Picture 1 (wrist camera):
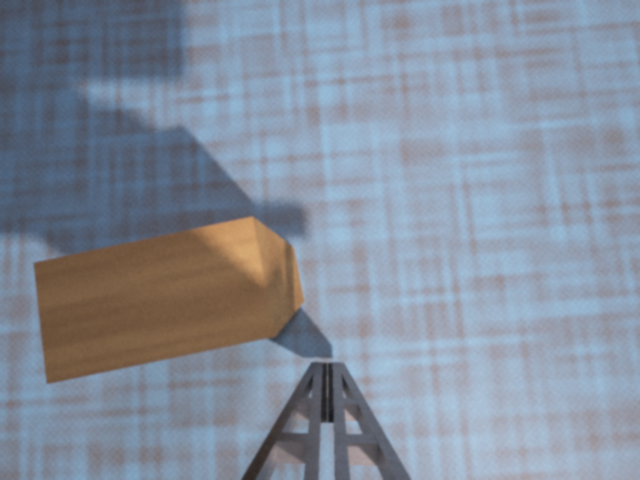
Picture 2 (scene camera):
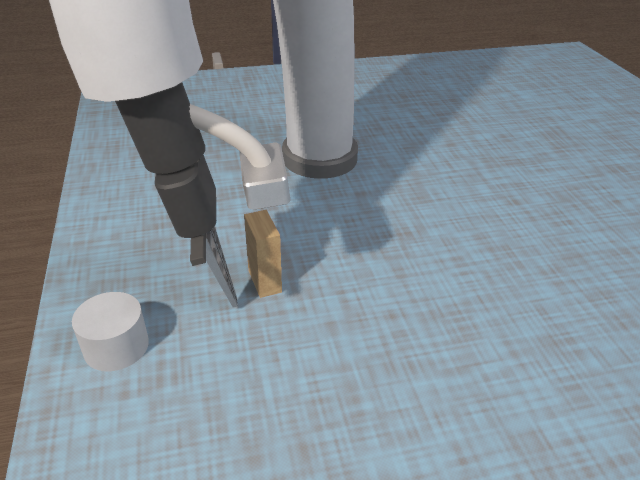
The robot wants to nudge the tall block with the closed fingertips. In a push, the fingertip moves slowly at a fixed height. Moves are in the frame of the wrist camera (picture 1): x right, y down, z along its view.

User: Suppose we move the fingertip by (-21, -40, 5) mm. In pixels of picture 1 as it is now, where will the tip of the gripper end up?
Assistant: (268, 250)

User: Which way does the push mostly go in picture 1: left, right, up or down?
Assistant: up

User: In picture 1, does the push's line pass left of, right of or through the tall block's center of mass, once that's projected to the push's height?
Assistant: Right of it

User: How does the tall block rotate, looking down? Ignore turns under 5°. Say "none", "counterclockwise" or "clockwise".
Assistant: counterclockwise
